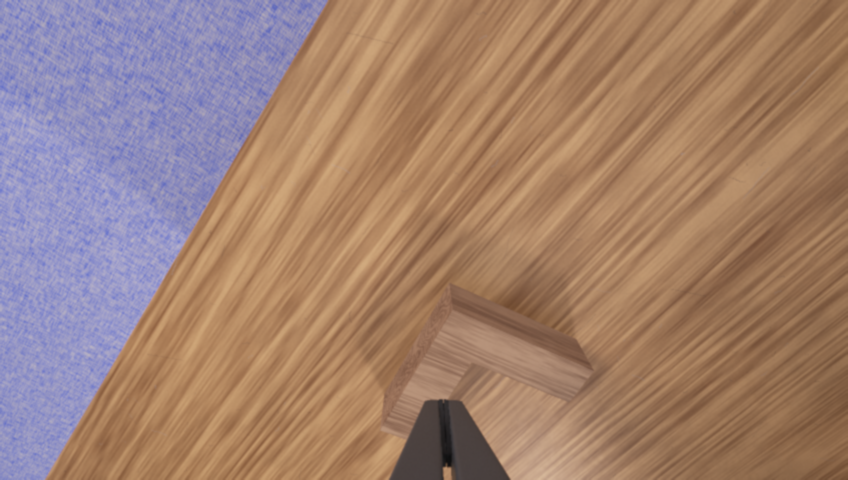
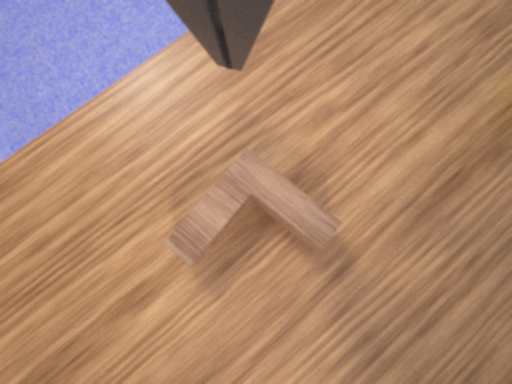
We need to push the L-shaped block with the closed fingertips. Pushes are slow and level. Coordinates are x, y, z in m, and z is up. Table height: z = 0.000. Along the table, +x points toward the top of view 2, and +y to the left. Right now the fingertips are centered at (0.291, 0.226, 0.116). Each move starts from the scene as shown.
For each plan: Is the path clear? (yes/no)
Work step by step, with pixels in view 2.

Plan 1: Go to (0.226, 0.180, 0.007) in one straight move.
Path of the gripper's tip: (230, 64) to (295, 215)
Height above the table: 0.116 m to 0.007 m
After 0.106 m, a finger hits the L-shaped block at (286, 189).
Answer: no

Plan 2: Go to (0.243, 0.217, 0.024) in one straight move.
Path of the gripper's tip: (230, 64) to (250, 191)
Height above the table: 0.116 m to 0.024 m
After 0.097 m, a finger hits the L-shaped block at (251, 182).
Answer: no
